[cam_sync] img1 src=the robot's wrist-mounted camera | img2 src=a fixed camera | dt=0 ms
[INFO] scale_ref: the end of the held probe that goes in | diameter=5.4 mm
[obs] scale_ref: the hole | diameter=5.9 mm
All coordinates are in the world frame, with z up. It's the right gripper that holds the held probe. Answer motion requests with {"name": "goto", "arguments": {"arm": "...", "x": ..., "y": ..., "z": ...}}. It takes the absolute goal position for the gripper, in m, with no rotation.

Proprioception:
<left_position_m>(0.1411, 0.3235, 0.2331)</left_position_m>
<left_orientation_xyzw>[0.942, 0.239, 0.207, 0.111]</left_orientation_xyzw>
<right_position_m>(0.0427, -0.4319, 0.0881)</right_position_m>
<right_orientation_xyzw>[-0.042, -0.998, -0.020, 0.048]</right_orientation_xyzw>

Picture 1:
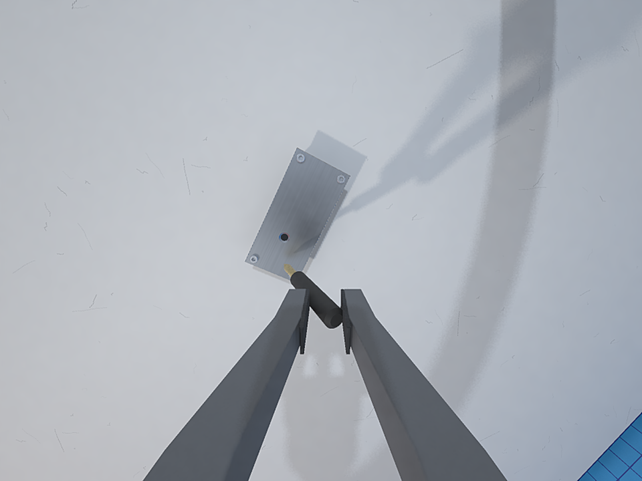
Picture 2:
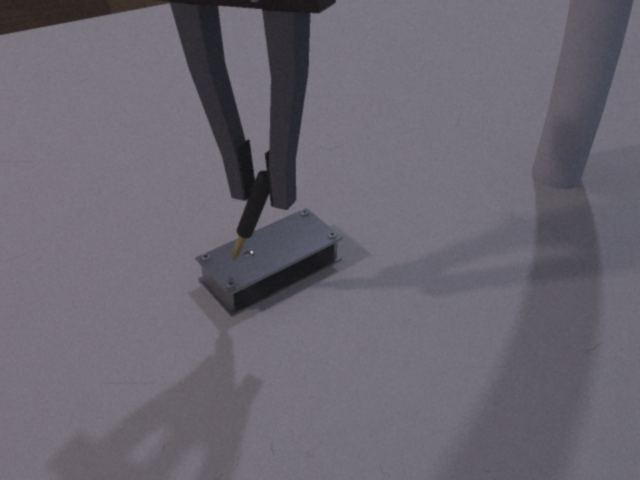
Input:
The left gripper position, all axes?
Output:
(0.1411, 0.3235, 0.2331)
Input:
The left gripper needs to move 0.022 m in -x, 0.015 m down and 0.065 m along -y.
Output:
{"name": "goto", "arguments": {"arm": "left", "x": 0.1191, "y": 0.2585, "z": 0.2181}}
